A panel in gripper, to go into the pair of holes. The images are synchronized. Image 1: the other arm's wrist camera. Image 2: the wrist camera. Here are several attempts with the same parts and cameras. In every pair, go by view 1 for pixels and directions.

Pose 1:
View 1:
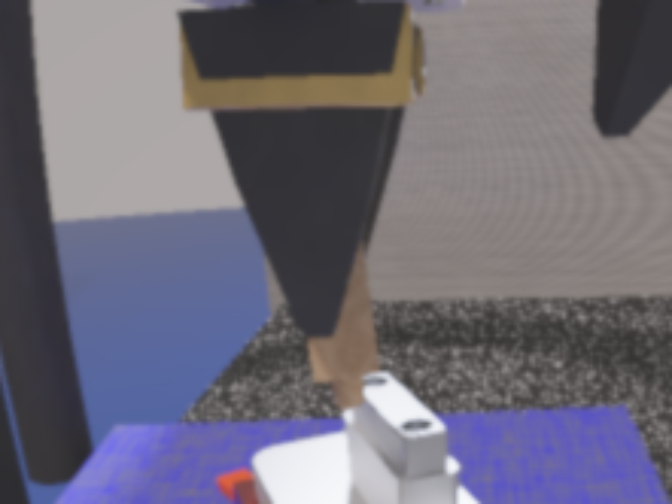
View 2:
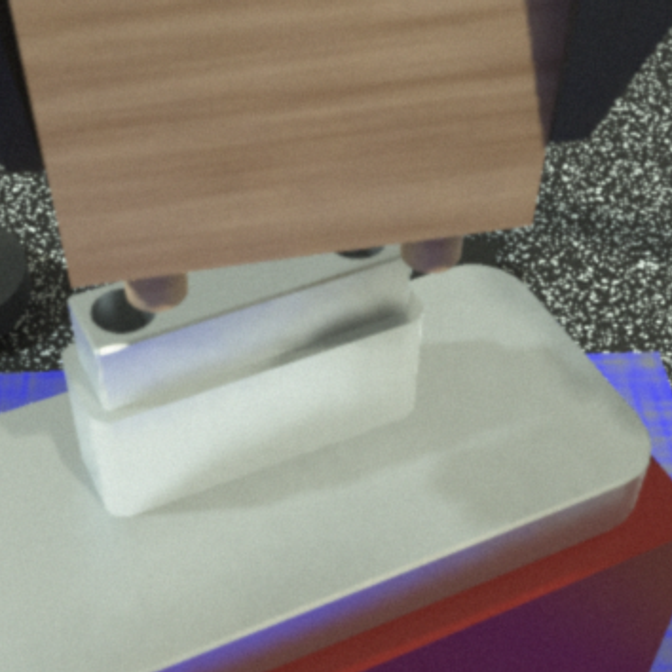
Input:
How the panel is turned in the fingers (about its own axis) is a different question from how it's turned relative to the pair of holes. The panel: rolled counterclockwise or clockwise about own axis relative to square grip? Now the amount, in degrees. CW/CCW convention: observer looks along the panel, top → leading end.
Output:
9° counterclockwise

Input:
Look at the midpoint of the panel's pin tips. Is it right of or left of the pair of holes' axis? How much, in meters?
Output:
0.0103 m left

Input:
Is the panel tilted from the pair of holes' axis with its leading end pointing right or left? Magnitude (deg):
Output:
3° right

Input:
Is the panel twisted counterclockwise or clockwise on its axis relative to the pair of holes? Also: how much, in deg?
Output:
14° clockwise

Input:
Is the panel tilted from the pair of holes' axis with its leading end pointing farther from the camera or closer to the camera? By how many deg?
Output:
1° closer

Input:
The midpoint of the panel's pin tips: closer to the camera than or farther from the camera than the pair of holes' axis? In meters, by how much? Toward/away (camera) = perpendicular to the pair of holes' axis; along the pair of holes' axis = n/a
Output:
0.0048 m closer
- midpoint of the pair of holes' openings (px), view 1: [394, 402]
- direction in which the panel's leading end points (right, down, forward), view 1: [0.14, 0.94, 0.32]

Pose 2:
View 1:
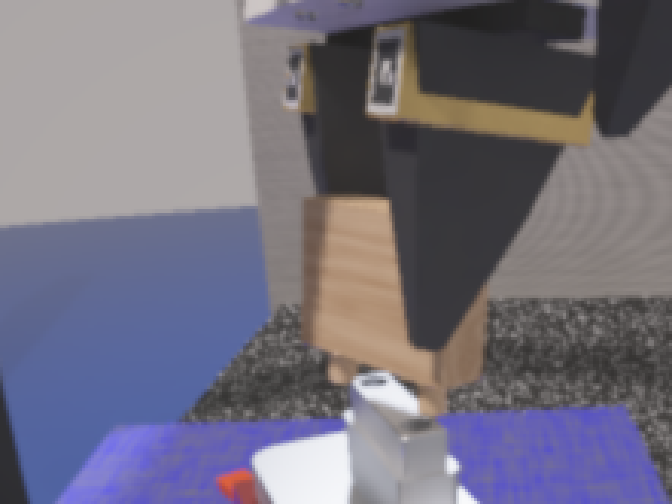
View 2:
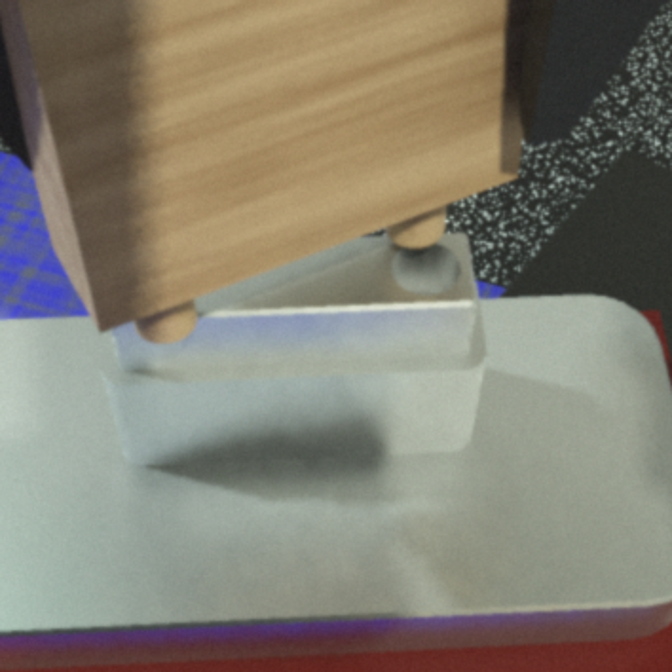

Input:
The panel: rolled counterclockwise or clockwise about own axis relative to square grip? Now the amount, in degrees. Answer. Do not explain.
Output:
24° counterclockwise

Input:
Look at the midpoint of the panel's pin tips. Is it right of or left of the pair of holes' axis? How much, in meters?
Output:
0.0020 m left

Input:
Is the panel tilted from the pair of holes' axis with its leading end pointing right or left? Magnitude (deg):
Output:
6° left

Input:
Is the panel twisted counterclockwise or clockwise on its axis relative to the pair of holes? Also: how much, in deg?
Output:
24° counterclockwise

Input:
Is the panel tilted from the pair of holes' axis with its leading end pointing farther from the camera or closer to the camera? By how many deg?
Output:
3° closer

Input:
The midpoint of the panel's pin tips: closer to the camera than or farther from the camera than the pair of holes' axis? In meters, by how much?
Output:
0.0010 m closer
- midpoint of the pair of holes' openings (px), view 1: [394, 402]
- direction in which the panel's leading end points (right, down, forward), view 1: [-0.02, 0.96, 0.29]

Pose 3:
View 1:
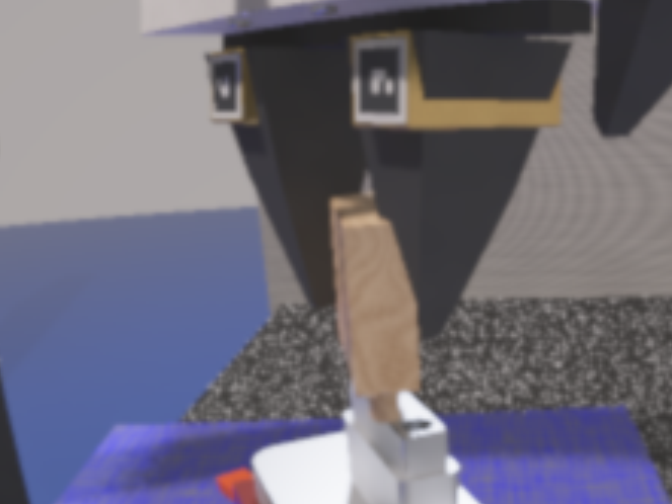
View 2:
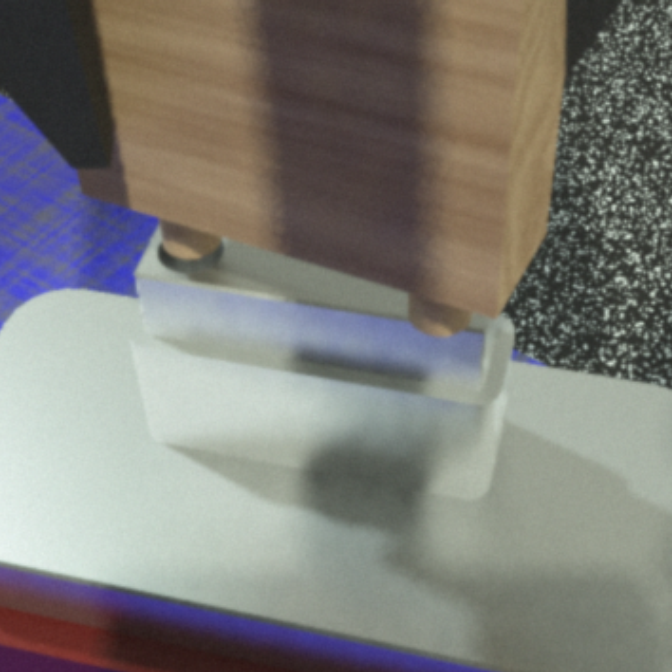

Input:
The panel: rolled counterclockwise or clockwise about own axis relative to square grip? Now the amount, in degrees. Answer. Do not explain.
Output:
29° clockwise

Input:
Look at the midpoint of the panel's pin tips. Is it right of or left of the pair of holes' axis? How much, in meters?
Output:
0.0038 m left

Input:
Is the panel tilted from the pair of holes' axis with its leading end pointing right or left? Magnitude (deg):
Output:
1° left

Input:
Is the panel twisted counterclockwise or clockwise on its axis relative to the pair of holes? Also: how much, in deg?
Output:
12° clockwise

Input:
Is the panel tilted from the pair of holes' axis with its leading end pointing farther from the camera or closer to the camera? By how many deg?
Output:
2° closer

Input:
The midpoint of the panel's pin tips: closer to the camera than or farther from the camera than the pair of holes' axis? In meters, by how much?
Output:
0.0018 m closer
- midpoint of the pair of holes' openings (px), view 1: [394, 402]
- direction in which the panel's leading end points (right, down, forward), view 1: [0.08, 0.95, 0.31]
